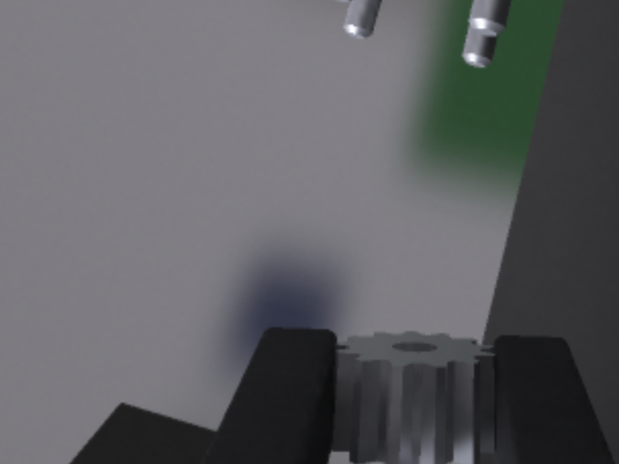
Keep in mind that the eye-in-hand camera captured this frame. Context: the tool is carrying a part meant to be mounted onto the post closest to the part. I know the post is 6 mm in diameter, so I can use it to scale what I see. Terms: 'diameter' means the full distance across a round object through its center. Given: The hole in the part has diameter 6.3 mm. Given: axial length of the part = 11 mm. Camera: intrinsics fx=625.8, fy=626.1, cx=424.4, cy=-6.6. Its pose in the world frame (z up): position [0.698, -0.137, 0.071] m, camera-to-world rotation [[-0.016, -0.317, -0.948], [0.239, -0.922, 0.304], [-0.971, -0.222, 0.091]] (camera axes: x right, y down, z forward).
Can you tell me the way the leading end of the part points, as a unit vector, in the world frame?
[0.00, 0.98, 0.21]
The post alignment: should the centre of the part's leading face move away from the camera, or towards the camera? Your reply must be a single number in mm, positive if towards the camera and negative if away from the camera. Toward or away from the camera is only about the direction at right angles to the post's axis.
0.8
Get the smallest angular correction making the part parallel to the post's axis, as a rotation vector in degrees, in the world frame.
[-12, 0, 0]
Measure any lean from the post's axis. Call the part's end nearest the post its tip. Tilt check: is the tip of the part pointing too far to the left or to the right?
left
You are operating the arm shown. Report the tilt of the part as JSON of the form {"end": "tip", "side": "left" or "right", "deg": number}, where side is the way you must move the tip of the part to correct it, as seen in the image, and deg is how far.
{"end": "tip", "side": "right", "deg": 12}
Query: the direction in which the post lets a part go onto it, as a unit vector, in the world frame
[0.00, 1.00, 0.00]
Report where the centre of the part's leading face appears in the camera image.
[414, 346]
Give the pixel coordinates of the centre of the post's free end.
[485, 32]
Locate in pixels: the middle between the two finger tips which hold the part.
[413, 387]
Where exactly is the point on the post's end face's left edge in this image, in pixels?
[474, 29]
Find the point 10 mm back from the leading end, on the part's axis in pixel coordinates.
[412, 431]
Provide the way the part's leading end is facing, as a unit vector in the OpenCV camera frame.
[0.03, -0.95, 0.32]
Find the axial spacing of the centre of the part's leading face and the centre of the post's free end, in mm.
46.1
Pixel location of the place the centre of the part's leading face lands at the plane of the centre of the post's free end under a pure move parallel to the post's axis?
[484, 33]
